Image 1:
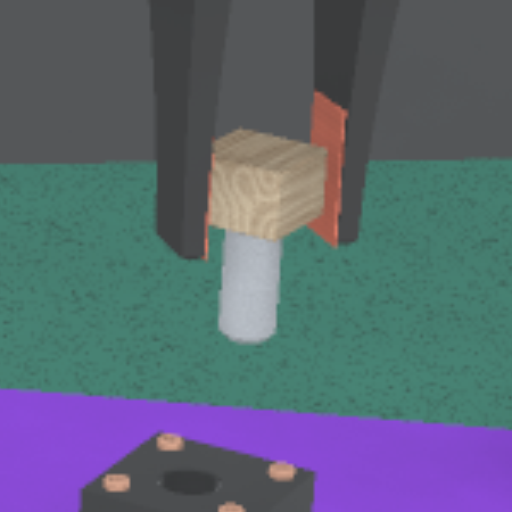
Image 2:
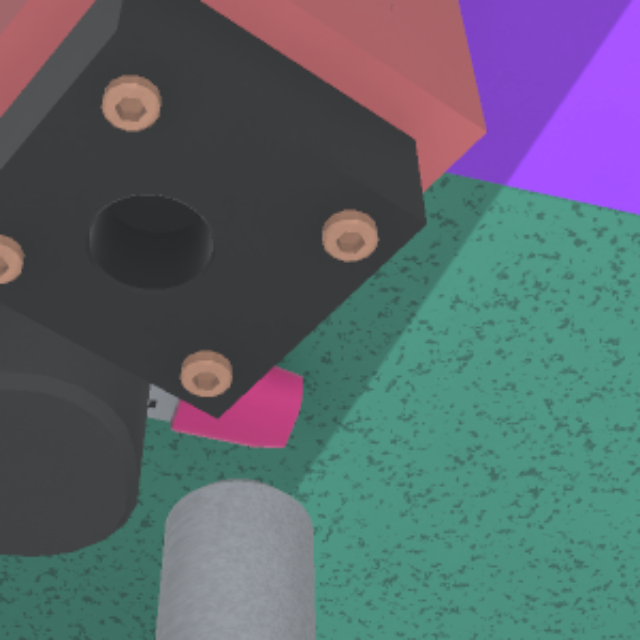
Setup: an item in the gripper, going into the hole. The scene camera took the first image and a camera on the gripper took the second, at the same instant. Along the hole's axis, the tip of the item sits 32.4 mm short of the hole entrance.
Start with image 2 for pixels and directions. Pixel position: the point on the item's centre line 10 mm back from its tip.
(236, 627)
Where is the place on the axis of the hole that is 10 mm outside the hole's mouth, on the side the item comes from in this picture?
(141, 315)
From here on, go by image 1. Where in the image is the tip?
(246, 335)
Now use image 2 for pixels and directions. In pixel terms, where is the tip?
(239, 515)
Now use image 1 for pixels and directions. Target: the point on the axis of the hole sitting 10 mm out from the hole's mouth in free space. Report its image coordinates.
(192, 436)
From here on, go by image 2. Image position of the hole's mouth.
(150, 245)
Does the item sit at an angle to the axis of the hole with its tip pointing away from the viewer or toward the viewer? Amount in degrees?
0°
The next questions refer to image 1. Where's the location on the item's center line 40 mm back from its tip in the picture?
(259, 152)
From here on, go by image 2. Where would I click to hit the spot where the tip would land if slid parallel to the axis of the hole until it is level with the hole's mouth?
(248, 247)
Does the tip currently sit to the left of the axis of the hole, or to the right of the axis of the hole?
right
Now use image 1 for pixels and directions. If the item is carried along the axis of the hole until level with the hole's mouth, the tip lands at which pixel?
(236, 480)
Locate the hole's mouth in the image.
(189, 481)
